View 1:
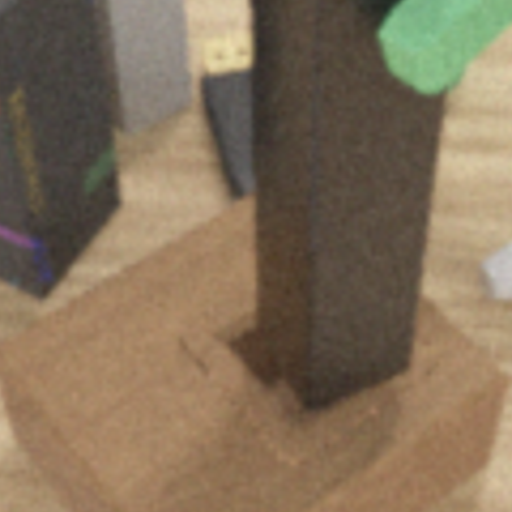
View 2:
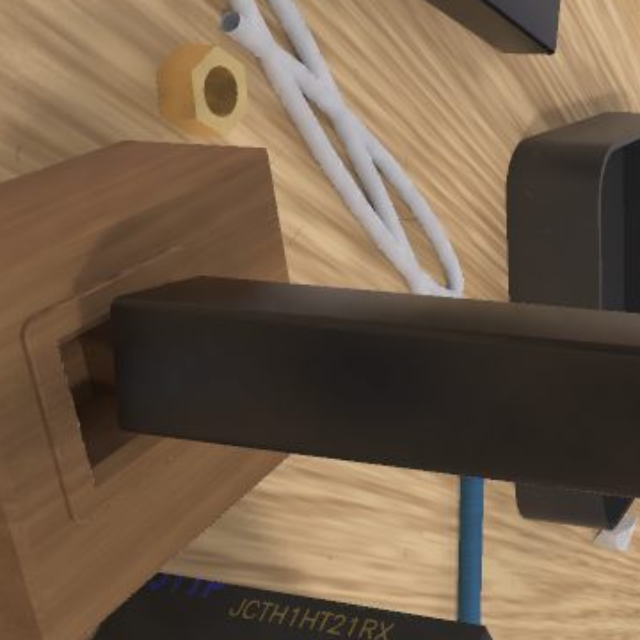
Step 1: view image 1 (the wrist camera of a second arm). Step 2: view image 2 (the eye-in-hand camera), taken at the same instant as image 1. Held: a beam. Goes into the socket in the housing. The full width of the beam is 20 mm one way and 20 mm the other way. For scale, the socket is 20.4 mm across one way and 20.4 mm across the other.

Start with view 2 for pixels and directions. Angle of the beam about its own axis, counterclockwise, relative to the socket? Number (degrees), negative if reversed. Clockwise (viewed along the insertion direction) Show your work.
Across its tip, its midline runs from (160,285) to (168,414)
Matched to the socket, that would run from (151,289) to (177,408)
So it's rolled about 11° clockwise
Answer: -11
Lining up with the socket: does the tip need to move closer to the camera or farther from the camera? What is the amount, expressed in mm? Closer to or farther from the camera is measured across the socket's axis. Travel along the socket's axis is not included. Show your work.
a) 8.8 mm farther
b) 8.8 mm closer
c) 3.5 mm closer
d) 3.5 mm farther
View 2: tip at (164,350), socket at (136,378)
View 1: tip at (333,346), socket at (308,347)
Let g be the gap along the axis, d the offset away from view 2's camera, and s the offset downward in view 2
s ≈ -4.7 mm
In view 2 it looks 3.0 mm out along the axis: 0.76 g + 0.65 d + 0.01 s = 3.0
In view 1 it looks 4.2 mm across the axis (right is positive): -0.99 d - 0.15 s = 4.2
Solving: g = 7.0 mm, d = -3.5 mm
Answer: d
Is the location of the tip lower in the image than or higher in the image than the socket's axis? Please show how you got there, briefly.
Tip at (164,350), socket at (136,378)
Gap along the axis ≈ 7.0 mm
Pushed straight in, it lands at (125,346)
Its miss has a component of 31.2 px up in the image
Scale that way ≈ 6.6 px/mm
Offset = 31.2 / 6.6 = 4.7 mm
Answer: higher
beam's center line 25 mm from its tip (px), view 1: (337,257)
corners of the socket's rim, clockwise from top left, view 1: (225,338), (317,279), (391,356), (297,419)
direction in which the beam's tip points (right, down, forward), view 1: [-0.04, 0.60, 0.80]
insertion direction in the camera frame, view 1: [-0.04, 0.60, 0.80]
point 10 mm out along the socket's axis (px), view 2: (191,385)
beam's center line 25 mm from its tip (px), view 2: (311,366)
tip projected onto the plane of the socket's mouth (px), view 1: (332,368)
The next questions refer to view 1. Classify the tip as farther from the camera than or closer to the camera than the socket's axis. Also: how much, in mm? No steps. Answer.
4.1 mm closer
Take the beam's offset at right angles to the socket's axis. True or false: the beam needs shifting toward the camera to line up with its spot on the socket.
False
